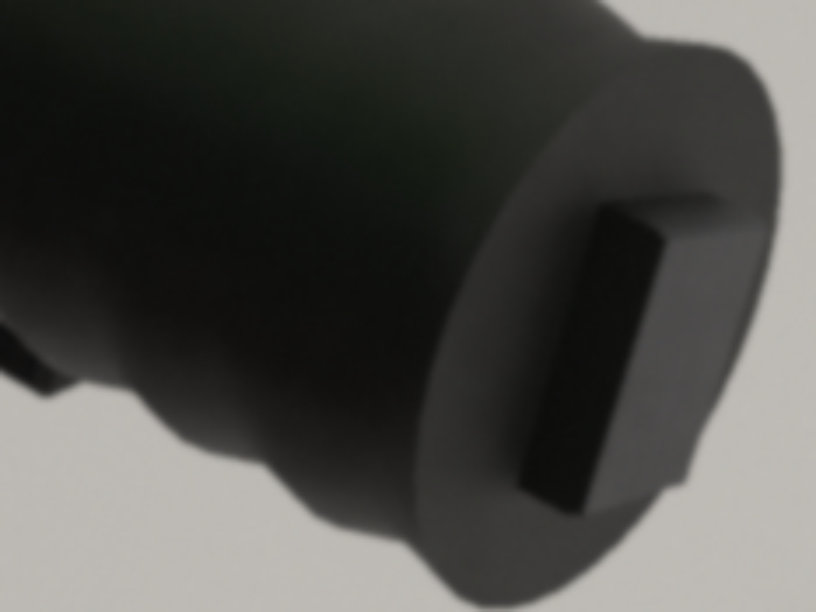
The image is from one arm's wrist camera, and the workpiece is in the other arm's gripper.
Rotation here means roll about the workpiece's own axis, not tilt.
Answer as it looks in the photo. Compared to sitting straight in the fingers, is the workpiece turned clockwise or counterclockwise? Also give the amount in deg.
clockwise, 17°

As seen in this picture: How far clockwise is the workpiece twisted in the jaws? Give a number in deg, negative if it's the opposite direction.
17
